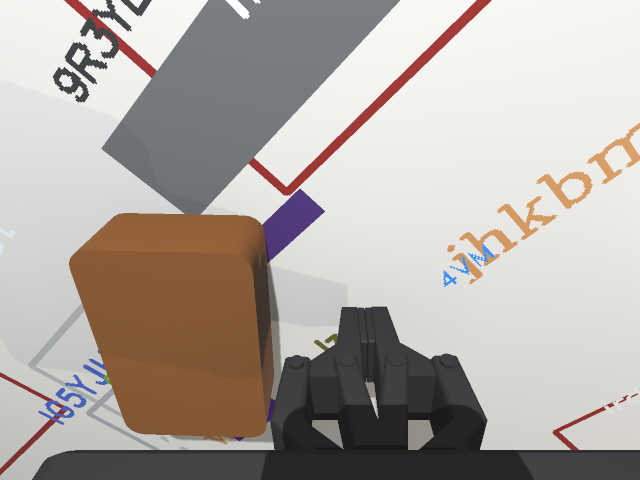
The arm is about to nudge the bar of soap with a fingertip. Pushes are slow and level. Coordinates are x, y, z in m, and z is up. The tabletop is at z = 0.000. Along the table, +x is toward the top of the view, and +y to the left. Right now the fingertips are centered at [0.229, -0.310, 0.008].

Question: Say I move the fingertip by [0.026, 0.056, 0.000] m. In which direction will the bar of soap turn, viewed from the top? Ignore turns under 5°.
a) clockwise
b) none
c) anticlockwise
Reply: c
